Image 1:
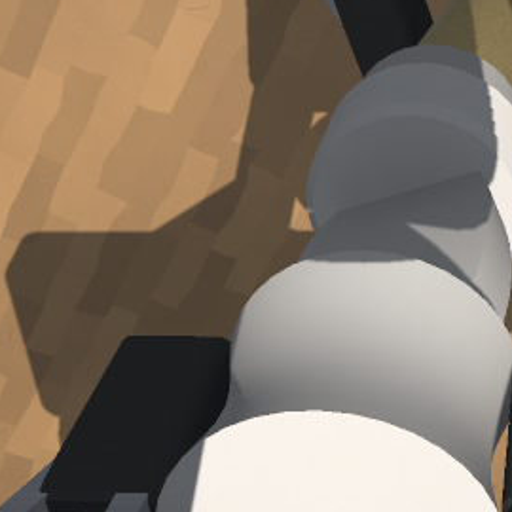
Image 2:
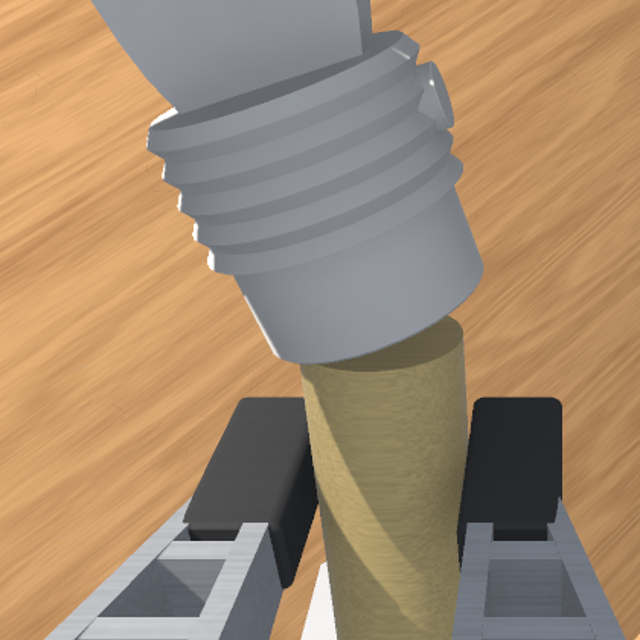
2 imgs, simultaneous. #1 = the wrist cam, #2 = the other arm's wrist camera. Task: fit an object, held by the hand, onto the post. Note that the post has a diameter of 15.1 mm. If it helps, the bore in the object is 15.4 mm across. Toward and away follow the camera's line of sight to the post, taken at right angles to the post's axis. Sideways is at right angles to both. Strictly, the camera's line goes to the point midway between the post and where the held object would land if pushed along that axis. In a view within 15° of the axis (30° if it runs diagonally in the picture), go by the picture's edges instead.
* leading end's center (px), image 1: [438, 126]
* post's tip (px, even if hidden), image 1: [447, 112]
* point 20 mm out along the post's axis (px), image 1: [383, 209]
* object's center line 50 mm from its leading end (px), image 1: [375, 377]
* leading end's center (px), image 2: [378, 304]
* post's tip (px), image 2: [381, 336]
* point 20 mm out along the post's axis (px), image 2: [360, 115]
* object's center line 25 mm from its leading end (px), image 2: [256, 28]
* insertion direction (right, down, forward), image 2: [0.00, 0.89, 0.45]
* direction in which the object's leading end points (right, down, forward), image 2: [0.29, 0.83, 0.48]
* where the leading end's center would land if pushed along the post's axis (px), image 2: [381, 336]
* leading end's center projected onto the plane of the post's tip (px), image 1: [447, 113]
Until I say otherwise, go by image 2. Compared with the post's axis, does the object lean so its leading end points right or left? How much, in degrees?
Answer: right, 17.3 degrees
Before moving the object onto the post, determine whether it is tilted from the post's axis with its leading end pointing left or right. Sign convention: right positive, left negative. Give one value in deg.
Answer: 17.3
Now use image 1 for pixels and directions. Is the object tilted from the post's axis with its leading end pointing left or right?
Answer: left
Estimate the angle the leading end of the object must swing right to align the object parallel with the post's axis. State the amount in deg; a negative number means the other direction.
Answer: 8.0
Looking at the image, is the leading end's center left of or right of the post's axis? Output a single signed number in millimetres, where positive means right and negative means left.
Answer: 0
